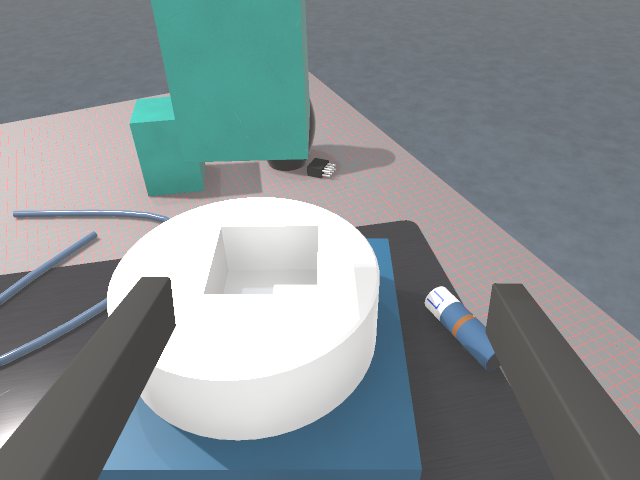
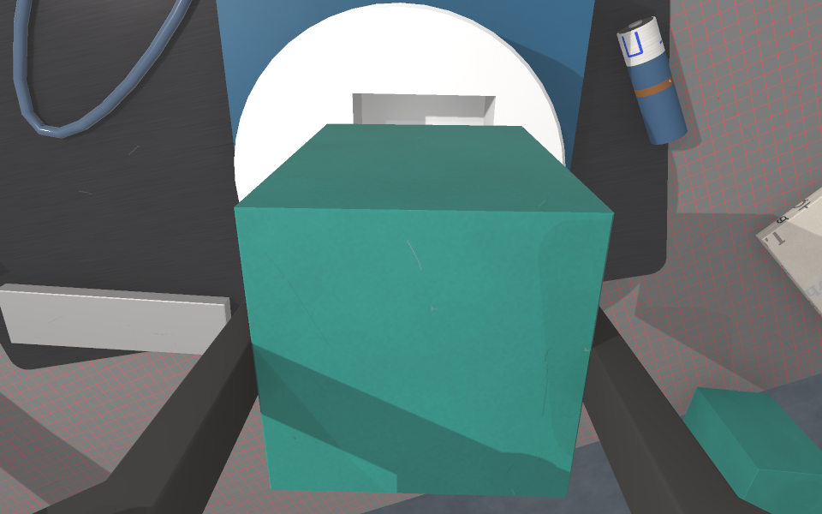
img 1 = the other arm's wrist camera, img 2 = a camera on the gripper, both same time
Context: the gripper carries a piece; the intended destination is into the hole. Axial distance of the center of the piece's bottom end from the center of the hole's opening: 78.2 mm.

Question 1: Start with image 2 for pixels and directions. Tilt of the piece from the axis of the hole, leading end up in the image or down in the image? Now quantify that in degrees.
Down, 1.5 degrees
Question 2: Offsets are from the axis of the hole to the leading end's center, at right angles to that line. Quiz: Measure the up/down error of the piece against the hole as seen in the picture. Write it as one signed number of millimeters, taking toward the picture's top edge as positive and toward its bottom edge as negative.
+3.5 mm
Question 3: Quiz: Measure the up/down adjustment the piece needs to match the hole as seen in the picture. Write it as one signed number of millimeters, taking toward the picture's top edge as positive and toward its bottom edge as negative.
-3.5 mm
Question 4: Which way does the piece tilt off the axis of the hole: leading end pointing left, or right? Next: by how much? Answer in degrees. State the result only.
Right, 0.4 degrees
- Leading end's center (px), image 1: (252, 134)
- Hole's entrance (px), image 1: (265, 257)
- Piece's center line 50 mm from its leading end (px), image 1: (240, 31)
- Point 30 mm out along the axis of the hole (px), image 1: (260, 216)
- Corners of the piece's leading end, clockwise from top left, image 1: (205, 113), (310, 109), (308, 159), (183, 162)
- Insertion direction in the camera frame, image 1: [0.02, 0.79, 0.61]
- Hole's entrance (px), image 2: (422, 165)
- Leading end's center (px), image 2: (422, 216)
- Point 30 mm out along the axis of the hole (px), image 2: (422, 183)
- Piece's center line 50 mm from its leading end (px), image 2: (421, 286)
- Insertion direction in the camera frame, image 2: [0.02, -0.41, 0.91]
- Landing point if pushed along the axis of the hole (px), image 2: (422, 157)
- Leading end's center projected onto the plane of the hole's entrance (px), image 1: (265, 253)
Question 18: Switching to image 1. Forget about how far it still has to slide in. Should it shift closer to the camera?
Yes
